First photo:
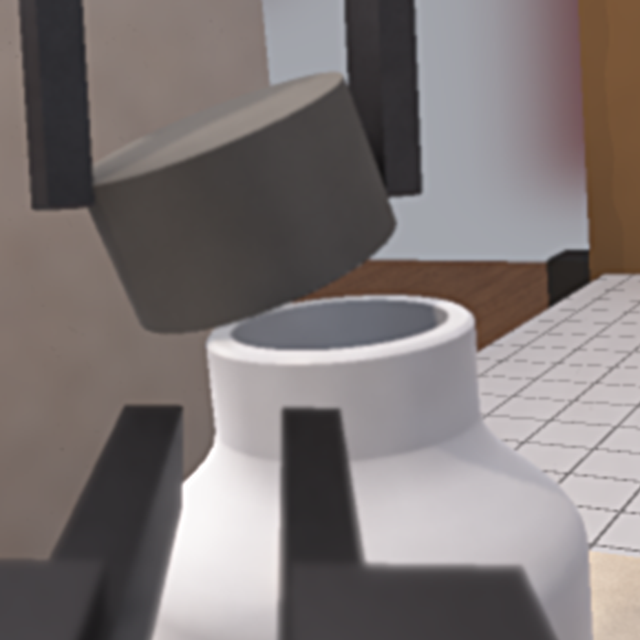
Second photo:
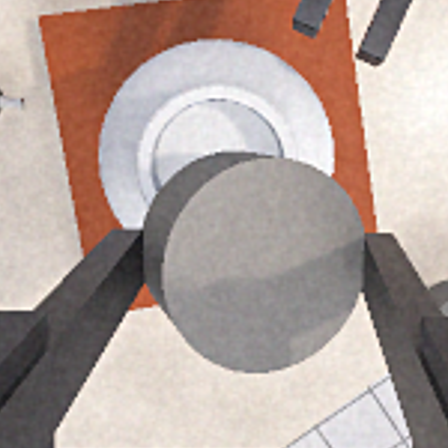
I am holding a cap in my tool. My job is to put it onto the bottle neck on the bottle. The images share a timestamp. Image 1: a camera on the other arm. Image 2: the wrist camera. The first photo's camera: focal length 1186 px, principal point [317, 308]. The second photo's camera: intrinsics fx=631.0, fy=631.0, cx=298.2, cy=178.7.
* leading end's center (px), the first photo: [267, 269]
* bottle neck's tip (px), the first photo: [339, 323]
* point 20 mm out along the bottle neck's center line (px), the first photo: [328, 196]
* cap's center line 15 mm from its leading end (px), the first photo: [234, 188]
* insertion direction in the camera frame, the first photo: [0.09, 0.97, 0.21]
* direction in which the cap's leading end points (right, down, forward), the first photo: [0.35, 0.88, 0.30]
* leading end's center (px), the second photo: [233, 243]
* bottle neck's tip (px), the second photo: [219, 166]
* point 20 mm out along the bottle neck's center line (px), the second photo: [219, 172]
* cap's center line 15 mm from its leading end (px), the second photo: [254, 256]
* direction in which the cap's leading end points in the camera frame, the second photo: [-0.41, -0.10, 0.91]
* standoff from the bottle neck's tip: 6.9 mm
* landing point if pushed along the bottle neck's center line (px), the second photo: [232, 238]
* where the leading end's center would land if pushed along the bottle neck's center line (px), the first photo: [271, 309]

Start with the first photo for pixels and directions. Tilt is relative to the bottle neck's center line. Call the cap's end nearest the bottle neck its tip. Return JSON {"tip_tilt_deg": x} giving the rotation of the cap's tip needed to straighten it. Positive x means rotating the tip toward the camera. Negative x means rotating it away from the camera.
{"tip_tilt_deg": 6}

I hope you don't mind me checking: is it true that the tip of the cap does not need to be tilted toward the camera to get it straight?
No

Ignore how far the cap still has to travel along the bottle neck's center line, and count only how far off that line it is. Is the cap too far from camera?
Yes

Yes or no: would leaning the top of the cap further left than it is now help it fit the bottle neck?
no

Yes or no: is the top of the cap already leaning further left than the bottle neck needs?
yes

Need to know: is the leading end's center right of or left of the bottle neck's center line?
left

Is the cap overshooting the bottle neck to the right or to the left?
left

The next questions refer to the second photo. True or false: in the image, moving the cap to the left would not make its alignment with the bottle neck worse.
True
